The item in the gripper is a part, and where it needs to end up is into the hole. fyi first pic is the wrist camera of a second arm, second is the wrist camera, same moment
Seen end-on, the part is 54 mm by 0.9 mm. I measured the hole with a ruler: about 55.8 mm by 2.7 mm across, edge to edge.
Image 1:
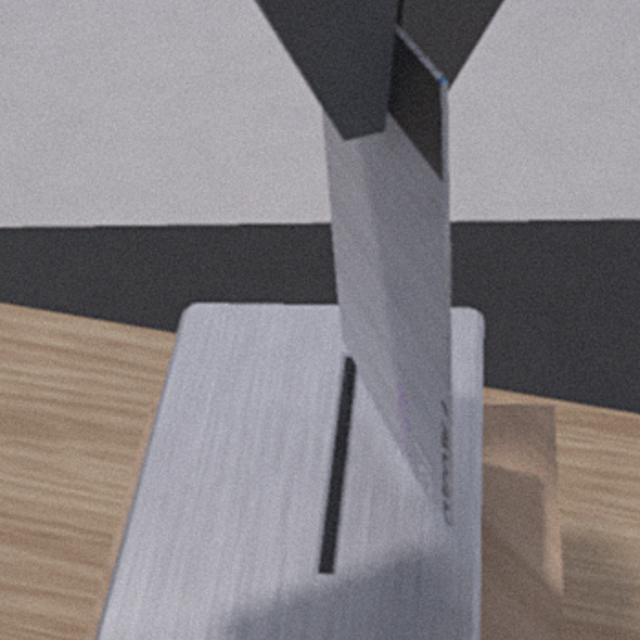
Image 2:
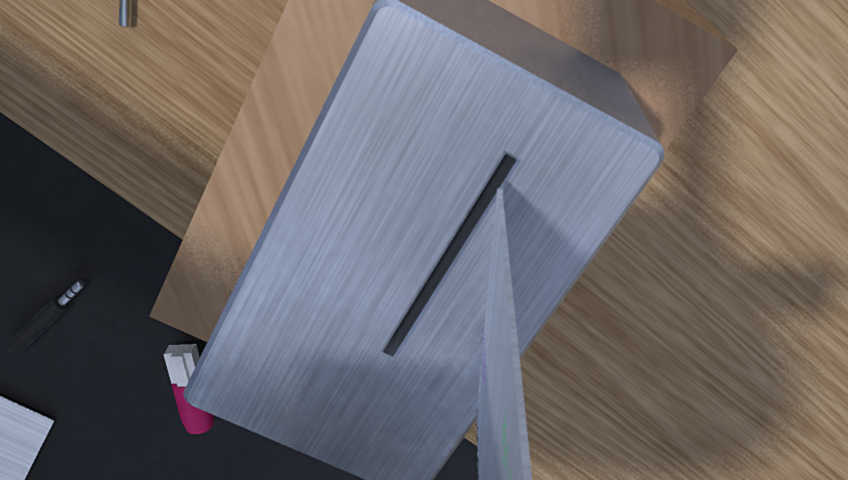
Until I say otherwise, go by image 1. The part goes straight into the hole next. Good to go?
No. Roll the part 25° clockwise, as seen from its rear end. Move the part 11 mm left and 2 mm to the far side. Then push it straight in.
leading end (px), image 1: x=393, y=425
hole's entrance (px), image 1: x=339, y=453
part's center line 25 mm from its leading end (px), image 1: x=387, y=323
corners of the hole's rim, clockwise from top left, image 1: x=344, y=353, x=357, y=354, x=332, y=571, x=317, y=571
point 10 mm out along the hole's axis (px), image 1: x=336, y=417
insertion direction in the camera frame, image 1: [0.01, 0.73, 0.69]
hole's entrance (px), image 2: x=445, y=263
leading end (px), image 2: x=488, y=307
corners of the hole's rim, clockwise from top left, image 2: x=505, y=154, x=517, y=160, x=392, y=358, x=382, y=353
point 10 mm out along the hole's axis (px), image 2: x=444, y=287
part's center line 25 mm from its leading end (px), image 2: x=491, y=377
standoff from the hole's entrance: 9 mm
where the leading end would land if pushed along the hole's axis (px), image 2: x=487, y=286
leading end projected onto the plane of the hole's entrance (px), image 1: x=395, y=457

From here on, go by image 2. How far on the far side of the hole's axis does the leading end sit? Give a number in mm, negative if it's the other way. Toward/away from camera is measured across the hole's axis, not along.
6

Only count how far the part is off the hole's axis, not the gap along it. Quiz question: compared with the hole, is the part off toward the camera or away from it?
Away from it

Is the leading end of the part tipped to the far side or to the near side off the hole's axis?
far side

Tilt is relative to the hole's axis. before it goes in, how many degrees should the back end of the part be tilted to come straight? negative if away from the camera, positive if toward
-2°
